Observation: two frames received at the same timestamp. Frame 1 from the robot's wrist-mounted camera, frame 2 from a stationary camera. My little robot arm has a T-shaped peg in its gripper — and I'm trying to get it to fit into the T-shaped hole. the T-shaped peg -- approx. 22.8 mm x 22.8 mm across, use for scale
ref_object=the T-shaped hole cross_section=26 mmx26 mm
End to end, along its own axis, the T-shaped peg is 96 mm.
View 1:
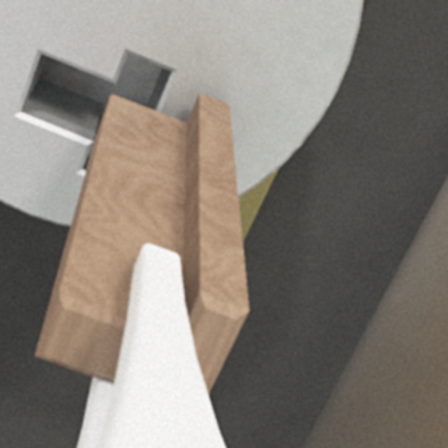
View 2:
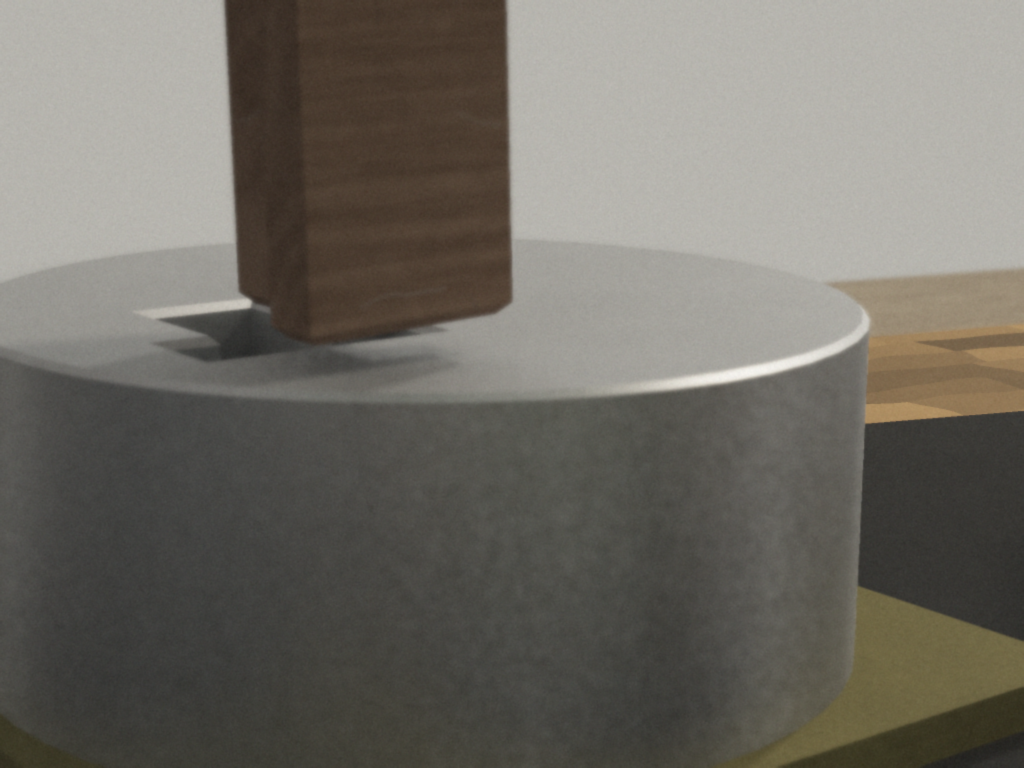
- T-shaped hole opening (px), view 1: (89,108)
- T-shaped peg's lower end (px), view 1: (155,134)
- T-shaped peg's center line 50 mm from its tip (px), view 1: (145,225)
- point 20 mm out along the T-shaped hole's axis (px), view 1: (81,133)
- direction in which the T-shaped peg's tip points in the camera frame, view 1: [0.09, -0.49, 0.87]
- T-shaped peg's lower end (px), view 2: (345,313)
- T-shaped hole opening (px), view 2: (260,324)
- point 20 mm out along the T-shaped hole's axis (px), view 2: (256,126)
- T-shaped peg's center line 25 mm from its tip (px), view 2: (335,49)
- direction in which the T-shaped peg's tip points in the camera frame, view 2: [0.02, 0.97, 0.23]
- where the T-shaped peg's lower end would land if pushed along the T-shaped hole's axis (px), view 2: (345,345)
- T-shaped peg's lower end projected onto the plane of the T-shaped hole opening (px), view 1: (155,130)
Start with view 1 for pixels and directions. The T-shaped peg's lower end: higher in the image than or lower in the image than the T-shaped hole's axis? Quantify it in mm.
lower, 4 mm
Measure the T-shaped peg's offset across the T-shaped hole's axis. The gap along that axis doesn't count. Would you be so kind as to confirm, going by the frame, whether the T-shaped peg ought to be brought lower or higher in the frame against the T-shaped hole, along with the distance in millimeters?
Higher, 4 mm
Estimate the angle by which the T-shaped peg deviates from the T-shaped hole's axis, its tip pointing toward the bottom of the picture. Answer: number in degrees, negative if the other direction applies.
-2
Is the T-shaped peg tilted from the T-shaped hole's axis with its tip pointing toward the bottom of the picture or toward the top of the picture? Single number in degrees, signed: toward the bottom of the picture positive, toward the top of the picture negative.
-2
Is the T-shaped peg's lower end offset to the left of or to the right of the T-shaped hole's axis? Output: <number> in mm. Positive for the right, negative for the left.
14
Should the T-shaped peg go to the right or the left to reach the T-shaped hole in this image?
The left
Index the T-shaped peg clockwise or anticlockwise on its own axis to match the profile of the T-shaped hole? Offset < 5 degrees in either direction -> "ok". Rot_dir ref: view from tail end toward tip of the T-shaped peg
ok
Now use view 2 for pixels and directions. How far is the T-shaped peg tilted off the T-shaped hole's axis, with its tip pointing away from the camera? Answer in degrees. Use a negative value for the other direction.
1
